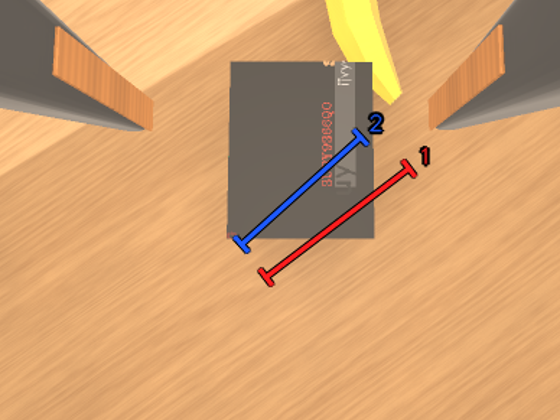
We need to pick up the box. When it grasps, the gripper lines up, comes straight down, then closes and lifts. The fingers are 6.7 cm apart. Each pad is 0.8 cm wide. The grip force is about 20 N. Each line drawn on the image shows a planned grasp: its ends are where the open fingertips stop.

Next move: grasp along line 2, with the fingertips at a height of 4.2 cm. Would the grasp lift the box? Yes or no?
No
